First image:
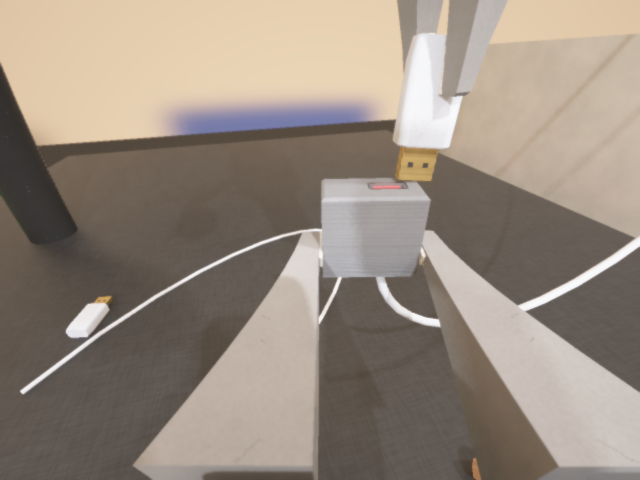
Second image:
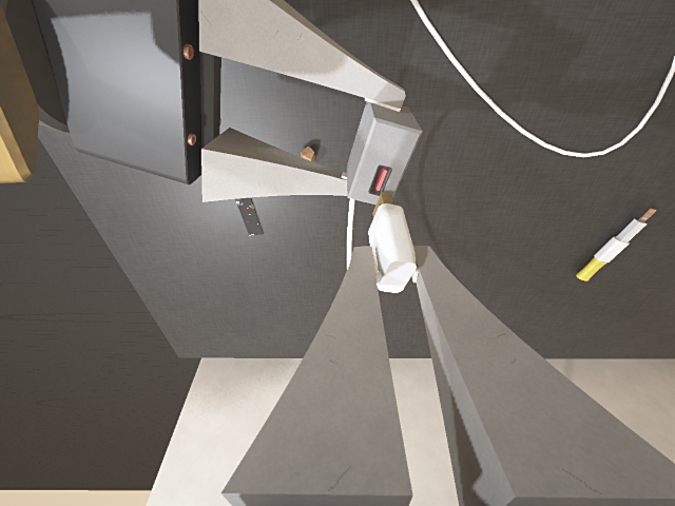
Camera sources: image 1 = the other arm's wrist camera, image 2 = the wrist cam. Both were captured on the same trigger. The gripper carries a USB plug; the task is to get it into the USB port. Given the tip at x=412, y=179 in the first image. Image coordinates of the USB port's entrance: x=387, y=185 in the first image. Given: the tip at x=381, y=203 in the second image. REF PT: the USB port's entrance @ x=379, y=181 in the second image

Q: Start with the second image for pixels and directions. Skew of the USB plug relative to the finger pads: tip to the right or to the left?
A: Left

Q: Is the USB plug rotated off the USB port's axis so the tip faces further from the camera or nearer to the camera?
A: Nearer

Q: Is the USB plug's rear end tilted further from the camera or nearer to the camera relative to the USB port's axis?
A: Further
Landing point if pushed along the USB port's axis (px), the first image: x=412, y=180
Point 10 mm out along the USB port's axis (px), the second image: x=382, y=192

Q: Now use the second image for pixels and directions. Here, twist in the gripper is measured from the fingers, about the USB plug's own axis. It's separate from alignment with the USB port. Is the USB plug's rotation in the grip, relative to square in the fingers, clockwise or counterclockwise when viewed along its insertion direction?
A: Clockwise

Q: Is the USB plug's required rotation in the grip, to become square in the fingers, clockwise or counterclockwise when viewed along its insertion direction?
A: Counterclockwise
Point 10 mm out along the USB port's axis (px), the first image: x=390, y=157

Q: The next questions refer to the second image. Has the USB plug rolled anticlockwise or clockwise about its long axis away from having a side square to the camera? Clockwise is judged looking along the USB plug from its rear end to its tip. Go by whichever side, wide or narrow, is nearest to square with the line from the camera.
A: Clockwise
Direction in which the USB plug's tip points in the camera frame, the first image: [-0.05, 0.87, 0.49]

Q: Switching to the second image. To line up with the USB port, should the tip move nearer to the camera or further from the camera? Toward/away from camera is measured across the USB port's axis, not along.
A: Nearer

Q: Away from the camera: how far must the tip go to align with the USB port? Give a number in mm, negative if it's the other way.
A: -10.7
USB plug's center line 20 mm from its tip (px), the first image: x=425, y=120
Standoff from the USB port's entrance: 0.7 mm
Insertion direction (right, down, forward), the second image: [0.01, -0.65, 0.76]
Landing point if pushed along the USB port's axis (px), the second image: x=381, y=202
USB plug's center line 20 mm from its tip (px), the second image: x=387, y=233
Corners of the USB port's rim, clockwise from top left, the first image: x=368, y=183, x=403, y=182, x=407, y=188, x=370, y=188

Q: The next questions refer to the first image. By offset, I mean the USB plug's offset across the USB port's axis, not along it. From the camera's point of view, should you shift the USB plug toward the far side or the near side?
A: The near side

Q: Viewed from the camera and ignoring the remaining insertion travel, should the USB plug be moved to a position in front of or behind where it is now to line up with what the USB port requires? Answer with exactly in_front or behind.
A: in_front
